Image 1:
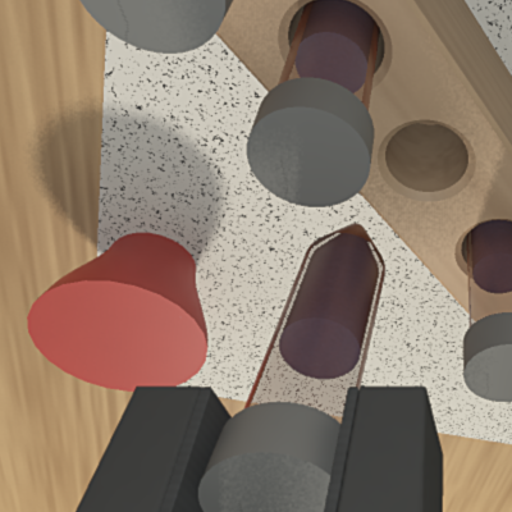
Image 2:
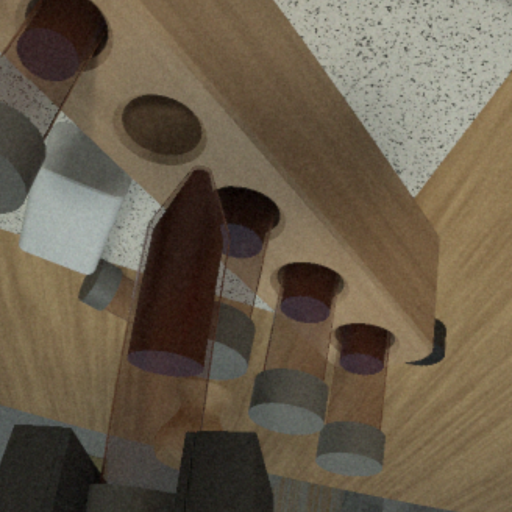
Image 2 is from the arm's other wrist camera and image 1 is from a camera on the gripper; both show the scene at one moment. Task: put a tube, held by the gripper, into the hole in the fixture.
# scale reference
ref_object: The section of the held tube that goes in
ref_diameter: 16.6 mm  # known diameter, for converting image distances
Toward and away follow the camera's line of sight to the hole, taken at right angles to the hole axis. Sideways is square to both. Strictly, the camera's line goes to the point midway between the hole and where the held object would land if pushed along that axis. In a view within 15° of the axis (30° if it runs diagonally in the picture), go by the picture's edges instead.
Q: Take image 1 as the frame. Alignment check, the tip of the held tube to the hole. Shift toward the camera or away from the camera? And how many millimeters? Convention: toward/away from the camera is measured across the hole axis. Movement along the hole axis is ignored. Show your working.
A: Image 1: tip at [356, 231], hole at [427, 162]
Image 2: tip at [201, 170], hole at [159, 131]
Let g be the gap along the axis, d the offset away from image 1's camera, and s the offset to the right in image 1
s ≈ -14.5 mm
In image 1 it looks 16.0 mm out along the axis: 0.56 g + 0.83 d + 0.06 s = 16.0
In image 2 it looks 4.3 mm out along the axis: 0.74 g - 0.64 d + 0.2 s = 4.3
Solving: g = 17.2 mm, d = 8.7 mm
So: 8.7 mm toward

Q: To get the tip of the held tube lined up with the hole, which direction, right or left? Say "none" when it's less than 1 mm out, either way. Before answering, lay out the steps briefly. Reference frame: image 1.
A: Tip at [356, 231], hole at [427, 162]
Gap along the axis ≈ 17.2 mm
Pushed straight in, it lands at [362, 186]
Its miss has a component of 62.4 px left
Scale that way ≈ 4.3 px/mm
Offset = 62.4 / 4.3 = 14.5 mm
So: right

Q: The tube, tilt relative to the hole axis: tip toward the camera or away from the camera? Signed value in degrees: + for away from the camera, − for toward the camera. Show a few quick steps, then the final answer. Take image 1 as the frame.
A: Tip at [356, 231]
50 mm back along its center line: [310, 381]
If it were straight, that would be at [331, 411]
The difference has a component of 25.9 px toward the camera
At about 3.68 px/mm, that's 25.9 / 3.68 = 7.0 mm
Its back end leans asin(7.0 / 50) = 8° that way, so its tip points away from the camera
So: 8
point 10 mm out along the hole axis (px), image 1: [426, 187]
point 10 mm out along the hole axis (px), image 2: [146, 162]
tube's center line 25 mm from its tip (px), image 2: [179, 280]
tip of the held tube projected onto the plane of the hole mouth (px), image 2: [221, 114]
